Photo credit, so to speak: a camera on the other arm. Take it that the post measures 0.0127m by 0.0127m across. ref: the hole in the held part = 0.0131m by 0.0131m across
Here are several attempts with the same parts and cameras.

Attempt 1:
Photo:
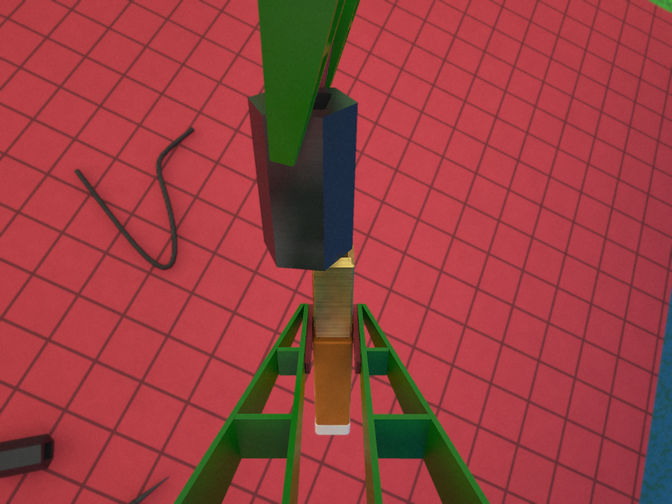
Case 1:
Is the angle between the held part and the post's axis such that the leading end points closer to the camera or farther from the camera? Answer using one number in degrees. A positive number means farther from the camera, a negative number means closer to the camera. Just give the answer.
0.0
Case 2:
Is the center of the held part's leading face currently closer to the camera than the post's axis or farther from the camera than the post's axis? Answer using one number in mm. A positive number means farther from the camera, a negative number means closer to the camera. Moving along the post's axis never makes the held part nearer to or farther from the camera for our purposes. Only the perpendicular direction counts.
0.7
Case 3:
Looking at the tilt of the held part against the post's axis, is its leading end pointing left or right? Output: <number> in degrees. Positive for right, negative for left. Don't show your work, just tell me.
0.0
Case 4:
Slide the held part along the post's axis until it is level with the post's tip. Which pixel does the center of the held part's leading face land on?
[307, 248]
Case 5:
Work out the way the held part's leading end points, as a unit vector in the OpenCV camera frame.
[-0.01, 0.80, 0.59]

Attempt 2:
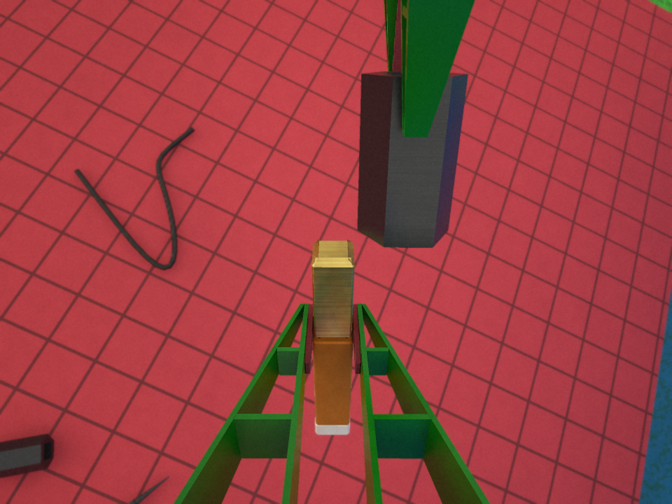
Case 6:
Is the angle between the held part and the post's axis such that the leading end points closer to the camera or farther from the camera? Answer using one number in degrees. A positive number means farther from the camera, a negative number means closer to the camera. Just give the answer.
-10.5
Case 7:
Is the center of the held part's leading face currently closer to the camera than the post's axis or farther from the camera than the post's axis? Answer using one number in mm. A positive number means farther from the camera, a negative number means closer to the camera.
3.5
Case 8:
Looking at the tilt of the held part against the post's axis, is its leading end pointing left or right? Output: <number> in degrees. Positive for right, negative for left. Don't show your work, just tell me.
1.3
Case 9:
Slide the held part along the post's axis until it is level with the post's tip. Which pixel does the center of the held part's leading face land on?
[400, 246]
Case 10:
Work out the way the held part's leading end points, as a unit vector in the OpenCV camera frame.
[0.00, 0.90, 0.44]

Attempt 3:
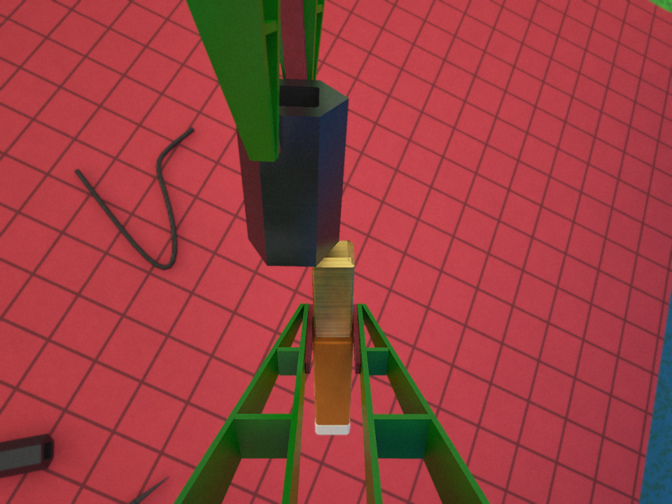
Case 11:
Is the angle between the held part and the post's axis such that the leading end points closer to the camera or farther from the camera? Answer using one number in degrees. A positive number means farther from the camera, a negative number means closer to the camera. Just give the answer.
3.7
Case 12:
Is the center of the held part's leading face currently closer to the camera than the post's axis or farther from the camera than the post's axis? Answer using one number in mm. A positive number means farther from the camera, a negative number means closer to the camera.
0.9
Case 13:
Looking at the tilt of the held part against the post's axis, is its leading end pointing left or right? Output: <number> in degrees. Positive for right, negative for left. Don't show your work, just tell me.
-2.2
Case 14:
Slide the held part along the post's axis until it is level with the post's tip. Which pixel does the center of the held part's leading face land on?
[294, 248]
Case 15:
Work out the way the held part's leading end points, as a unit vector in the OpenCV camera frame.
[-0.05, 0.77, 0.64]

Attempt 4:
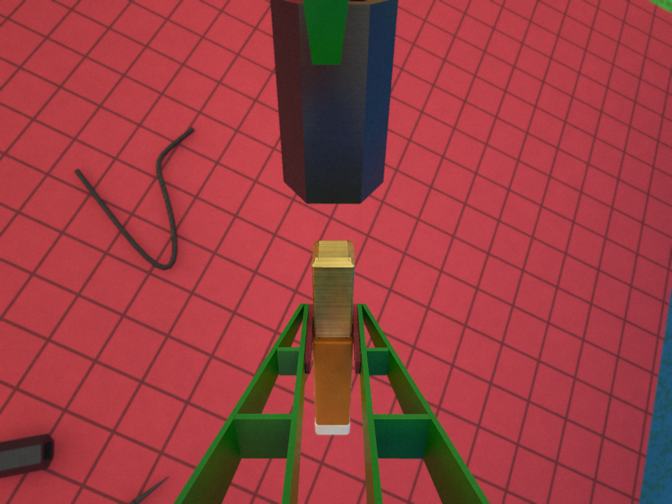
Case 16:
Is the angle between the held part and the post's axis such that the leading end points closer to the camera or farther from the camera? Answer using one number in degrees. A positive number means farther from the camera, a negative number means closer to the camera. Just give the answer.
0.0
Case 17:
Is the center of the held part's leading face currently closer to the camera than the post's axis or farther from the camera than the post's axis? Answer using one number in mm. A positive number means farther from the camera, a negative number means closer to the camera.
0.0
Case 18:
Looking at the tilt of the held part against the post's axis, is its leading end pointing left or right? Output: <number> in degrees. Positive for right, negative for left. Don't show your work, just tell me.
0.0
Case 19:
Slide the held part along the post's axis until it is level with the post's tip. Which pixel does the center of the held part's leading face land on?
[333, 248]
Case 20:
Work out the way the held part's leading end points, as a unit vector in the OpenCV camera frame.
[-0.01, 0.80, 0.59]

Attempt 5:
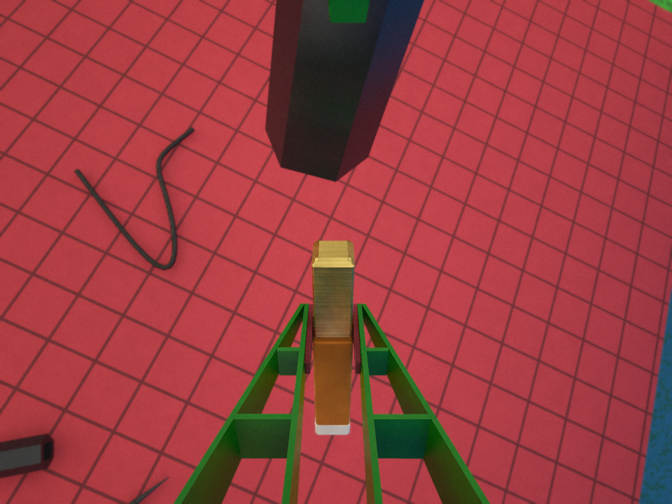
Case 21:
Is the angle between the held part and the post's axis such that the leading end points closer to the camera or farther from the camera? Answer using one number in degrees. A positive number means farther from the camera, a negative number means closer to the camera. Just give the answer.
18.8
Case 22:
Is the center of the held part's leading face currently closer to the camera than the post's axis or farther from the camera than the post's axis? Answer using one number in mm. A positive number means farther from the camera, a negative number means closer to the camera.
-0.2
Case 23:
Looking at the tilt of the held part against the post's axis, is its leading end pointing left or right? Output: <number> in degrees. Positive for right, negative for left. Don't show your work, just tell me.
-10.9
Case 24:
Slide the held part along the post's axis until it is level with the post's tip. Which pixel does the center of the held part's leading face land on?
[319, 249]
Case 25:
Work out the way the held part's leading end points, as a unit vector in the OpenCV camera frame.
[-0.20, 0.56, 0.80]

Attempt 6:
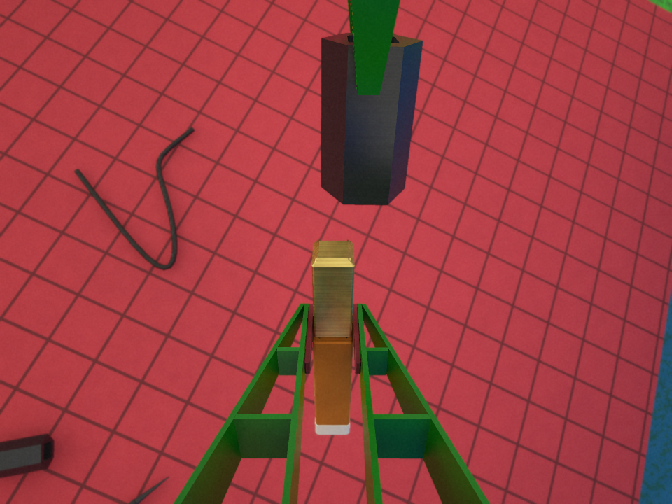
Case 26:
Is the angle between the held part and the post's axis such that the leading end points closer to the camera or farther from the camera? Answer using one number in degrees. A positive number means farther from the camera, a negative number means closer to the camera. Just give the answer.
-2.4
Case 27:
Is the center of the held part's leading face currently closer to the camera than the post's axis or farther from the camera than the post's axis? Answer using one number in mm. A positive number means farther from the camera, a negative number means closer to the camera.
18.6
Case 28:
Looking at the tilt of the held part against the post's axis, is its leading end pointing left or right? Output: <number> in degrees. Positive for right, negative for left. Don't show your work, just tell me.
-0.8
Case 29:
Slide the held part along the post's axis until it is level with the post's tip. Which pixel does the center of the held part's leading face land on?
[361, 217]
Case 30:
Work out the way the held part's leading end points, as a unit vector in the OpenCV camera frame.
[-0.02, 0.83, 0.56]
